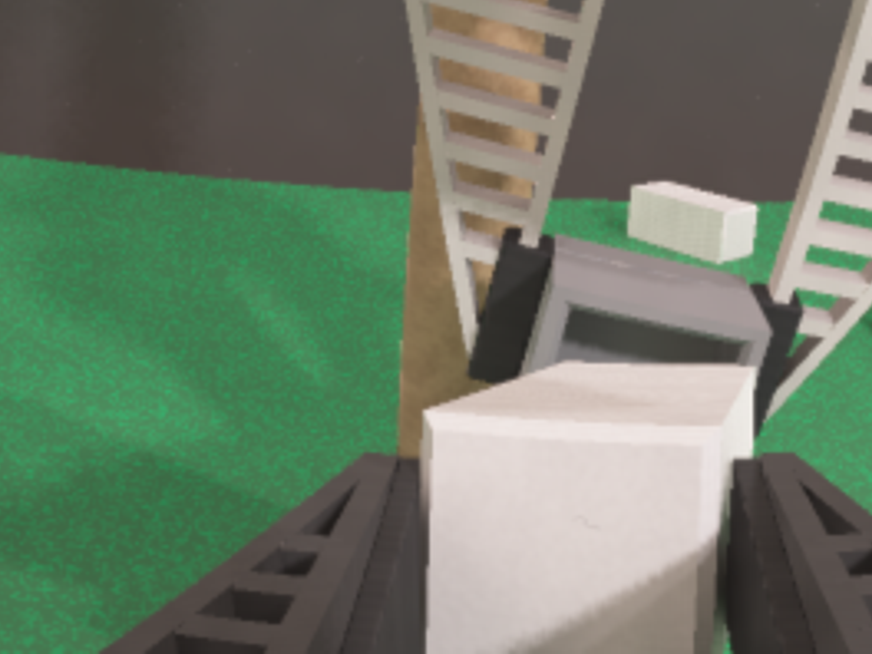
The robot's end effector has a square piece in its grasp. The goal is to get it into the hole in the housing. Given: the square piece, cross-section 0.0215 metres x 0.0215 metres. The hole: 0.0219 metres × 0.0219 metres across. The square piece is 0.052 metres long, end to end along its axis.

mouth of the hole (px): (633, 408)
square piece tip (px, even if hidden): (657, 454)
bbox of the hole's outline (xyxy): [525, 310, 744, 498]
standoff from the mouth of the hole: 12.6 mm
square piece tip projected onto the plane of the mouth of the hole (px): (649, 410)
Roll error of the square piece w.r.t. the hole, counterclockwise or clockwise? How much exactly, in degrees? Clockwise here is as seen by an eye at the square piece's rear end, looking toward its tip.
counterclockwise, 15°
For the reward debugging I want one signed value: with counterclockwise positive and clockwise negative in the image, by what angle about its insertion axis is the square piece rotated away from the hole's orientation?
15°
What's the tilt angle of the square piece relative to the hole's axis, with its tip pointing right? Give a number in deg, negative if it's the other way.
+9
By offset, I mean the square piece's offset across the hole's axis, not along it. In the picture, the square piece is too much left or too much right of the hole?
Too much right
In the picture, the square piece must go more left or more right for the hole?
More left
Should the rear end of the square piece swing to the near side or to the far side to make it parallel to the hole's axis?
far side
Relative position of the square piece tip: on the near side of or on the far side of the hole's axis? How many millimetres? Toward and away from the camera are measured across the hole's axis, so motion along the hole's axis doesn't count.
far side, 0.6 mm
